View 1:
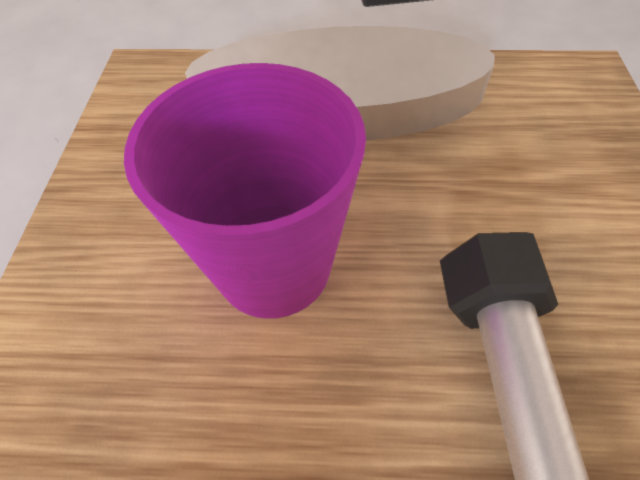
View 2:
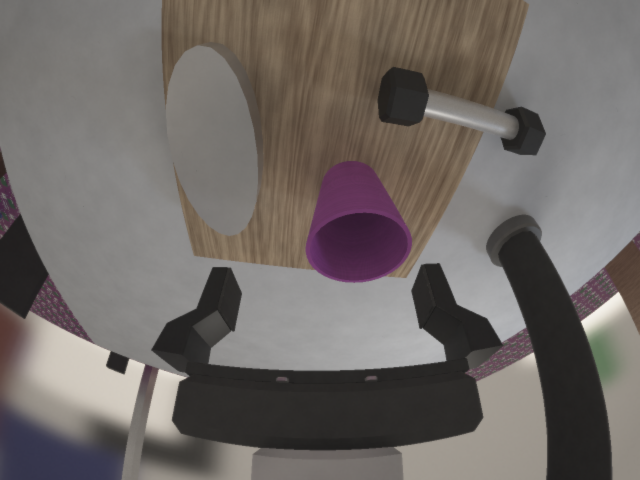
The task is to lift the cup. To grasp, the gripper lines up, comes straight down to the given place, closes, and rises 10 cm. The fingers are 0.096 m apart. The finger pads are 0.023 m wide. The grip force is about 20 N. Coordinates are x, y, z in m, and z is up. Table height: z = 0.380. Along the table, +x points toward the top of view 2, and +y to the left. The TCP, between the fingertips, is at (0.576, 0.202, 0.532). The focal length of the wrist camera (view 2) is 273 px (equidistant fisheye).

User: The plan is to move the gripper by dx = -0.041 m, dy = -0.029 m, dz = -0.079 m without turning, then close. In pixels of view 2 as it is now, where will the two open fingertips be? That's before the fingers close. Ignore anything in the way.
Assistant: (301, 233) and (414, 231)

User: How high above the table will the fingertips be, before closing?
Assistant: 0.073 m

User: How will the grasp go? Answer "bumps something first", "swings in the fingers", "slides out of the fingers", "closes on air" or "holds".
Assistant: holds

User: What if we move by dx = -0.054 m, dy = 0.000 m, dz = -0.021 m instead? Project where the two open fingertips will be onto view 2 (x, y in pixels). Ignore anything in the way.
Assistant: (259, 301) and (390, 299)

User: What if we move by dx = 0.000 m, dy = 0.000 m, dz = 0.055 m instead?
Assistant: (216, 380) and (437, 377)

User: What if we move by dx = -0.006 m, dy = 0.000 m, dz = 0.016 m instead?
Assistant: (234, 312) and (418, 310)

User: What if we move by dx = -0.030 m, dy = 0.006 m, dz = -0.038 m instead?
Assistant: (248, 263) and (384, 261)
